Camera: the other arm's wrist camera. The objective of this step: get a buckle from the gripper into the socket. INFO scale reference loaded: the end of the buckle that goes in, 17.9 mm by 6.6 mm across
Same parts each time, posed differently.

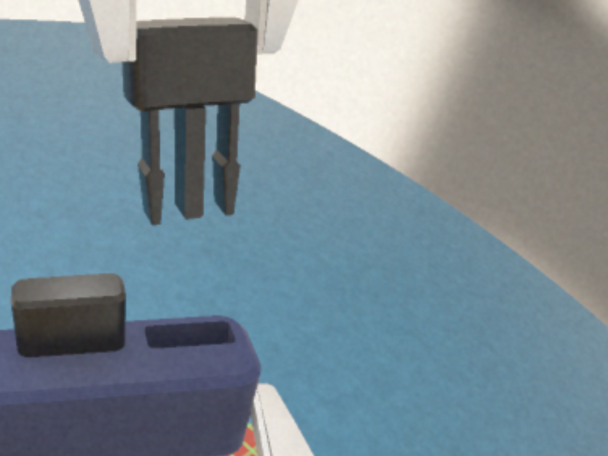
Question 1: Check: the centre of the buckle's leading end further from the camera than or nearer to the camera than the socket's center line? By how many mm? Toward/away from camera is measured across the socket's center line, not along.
4 mm further
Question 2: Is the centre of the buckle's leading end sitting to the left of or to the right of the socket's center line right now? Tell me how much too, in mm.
3 mm left
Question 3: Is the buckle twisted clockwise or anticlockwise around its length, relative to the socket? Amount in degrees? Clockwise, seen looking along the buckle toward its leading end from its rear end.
5.8° anticlockwise
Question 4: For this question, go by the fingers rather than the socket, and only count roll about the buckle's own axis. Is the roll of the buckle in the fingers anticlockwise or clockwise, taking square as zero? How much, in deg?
11.1° clockwise
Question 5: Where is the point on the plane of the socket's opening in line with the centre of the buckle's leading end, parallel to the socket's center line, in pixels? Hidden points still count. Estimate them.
[179, 321]

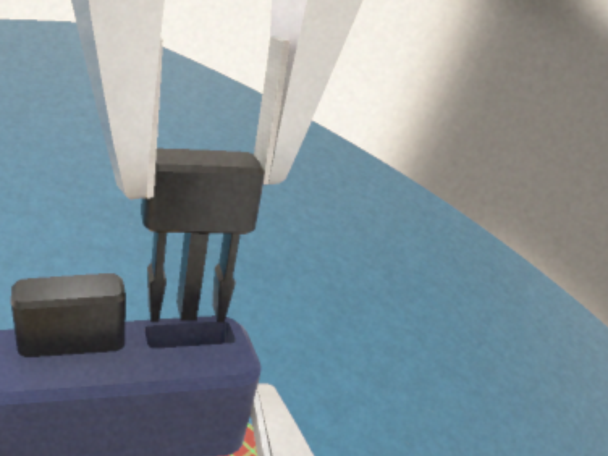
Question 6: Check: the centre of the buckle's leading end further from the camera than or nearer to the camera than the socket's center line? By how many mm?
6 mm further
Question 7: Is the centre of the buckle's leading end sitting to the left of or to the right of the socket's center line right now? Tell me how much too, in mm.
1 mm left
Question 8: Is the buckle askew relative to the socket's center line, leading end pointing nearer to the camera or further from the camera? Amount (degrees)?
0.3° nearer
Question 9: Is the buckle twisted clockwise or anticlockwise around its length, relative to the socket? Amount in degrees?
3.7° clockwise
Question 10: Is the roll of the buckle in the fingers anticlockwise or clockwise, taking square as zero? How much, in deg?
16.7° clockwise
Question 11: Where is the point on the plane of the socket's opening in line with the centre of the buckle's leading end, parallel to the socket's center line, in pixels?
[185, 317]

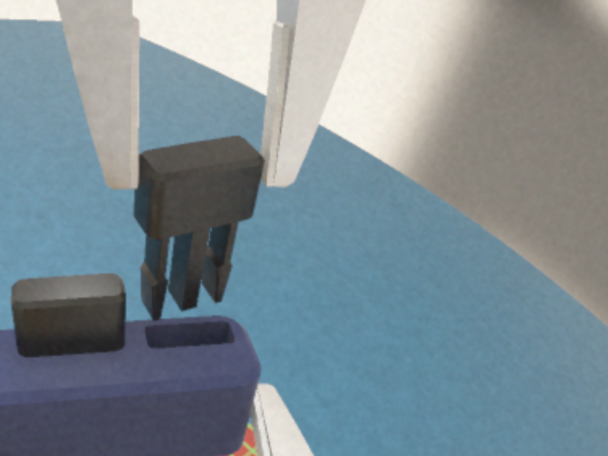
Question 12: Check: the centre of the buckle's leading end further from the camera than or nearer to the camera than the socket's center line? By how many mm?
4 mm further
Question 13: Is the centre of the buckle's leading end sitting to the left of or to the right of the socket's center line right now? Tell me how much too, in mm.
2 mm left
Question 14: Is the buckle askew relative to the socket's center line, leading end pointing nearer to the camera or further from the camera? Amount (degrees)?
9.2° further
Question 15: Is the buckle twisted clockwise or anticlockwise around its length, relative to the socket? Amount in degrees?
15.5° anticlockwise
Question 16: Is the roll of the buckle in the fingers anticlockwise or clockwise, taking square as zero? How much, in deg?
15.5° anticlockwise
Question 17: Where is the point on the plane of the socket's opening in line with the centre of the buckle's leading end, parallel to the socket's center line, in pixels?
[180, 320]

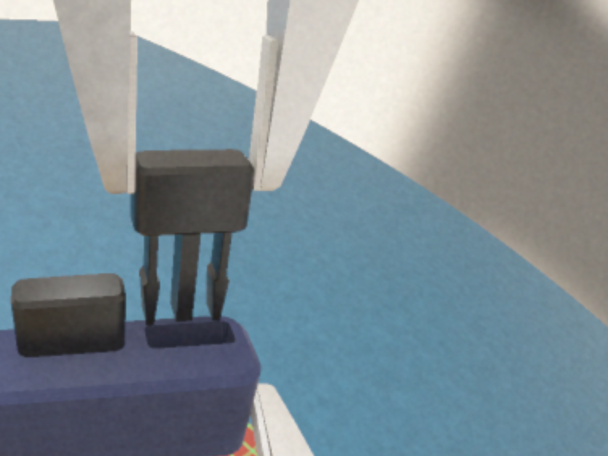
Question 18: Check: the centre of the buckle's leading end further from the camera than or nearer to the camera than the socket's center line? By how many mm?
5 mm further
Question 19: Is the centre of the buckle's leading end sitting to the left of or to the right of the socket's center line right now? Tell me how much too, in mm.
2 mm left
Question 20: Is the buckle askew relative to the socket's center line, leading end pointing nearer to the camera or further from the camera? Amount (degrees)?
1.1° further
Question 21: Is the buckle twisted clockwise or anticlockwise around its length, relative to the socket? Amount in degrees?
0.0°
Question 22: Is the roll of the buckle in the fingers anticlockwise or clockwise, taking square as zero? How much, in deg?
0.0°
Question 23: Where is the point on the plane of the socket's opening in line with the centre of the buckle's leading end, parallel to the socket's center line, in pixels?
[180, 318]

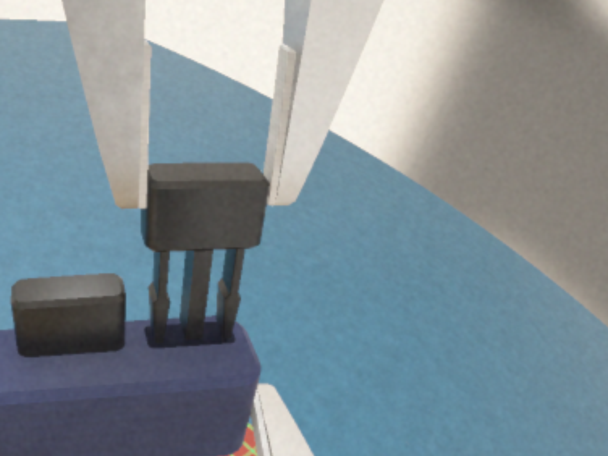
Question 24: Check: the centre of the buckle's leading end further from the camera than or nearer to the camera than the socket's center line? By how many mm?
0 mm
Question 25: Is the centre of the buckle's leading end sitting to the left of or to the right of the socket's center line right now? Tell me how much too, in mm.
0 mm
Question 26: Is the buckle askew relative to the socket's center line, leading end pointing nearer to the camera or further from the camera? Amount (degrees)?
0.0°
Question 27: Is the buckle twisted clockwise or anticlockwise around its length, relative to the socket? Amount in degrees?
0.0°
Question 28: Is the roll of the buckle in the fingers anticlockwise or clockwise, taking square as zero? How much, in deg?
0.0°
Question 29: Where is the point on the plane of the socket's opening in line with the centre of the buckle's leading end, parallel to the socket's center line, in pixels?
[190, 334]

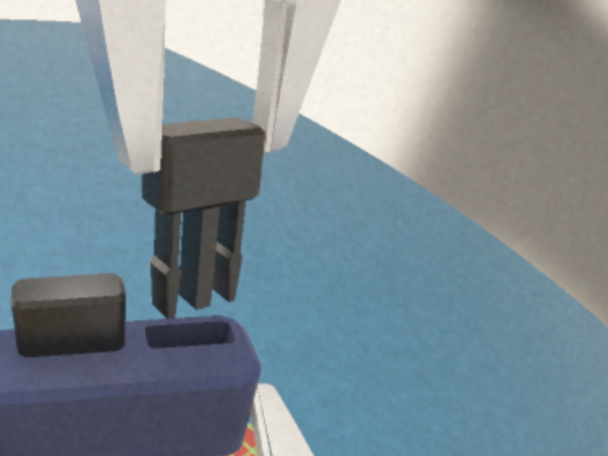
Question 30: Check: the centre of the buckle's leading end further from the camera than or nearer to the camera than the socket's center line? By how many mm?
0 mm
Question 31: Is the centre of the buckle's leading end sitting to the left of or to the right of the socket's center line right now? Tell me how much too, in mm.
0 mm
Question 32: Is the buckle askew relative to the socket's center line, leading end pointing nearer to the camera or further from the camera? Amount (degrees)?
4.9° nearer
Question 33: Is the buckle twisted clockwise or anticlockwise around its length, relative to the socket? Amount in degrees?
20.1° anticlockwise
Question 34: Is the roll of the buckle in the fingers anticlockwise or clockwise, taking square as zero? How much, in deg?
0.1° anticlockwise
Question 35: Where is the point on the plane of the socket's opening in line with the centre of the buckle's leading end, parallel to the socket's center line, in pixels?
[190, 333]

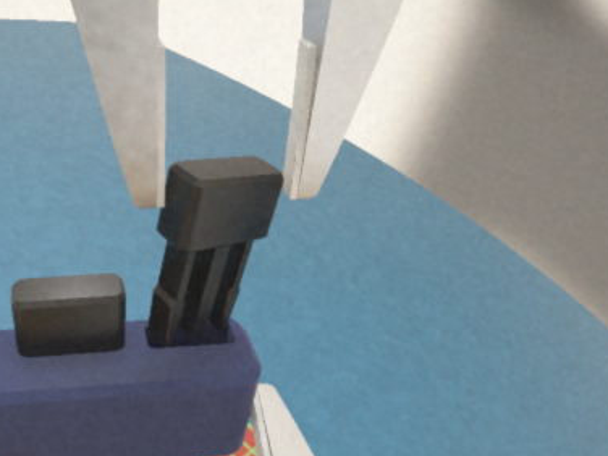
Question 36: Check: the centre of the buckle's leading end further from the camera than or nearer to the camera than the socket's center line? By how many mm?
2 mm nearer
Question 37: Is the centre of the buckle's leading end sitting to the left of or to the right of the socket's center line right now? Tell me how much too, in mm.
1 mm left
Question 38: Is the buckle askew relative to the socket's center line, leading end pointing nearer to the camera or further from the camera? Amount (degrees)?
2.4° nearer
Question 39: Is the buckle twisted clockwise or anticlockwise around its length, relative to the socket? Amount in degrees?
25.1° anticlockwise
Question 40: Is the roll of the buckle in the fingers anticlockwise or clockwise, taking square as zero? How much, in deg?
25.2° anticlockwise
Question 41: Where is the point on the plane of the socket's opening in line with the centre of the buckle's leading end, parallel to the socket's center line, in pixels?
[186, 338]

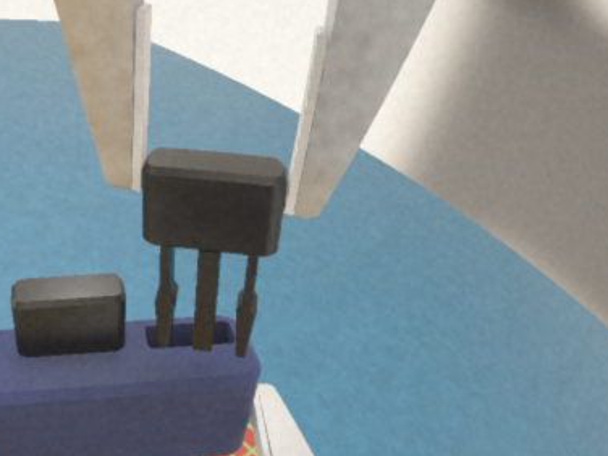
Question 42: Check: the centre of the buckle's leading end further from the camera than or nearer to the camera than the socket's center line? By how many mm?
11 mm nearer
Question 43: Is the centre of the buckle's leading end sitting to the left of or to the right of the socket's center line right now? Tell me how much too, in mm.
3 mm right
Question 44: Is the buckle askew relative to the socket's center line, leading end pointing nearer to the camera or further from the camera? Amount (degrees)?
0.9° further
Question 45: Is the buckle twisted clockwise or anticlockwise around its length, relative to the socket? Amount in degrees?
19.2° clockwise
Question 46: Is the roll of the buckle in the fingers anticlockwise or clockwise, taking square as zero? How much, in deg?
0.0°
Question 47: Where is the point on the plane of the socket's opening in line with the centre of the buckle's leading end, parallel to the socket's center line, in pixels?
[199, 371]
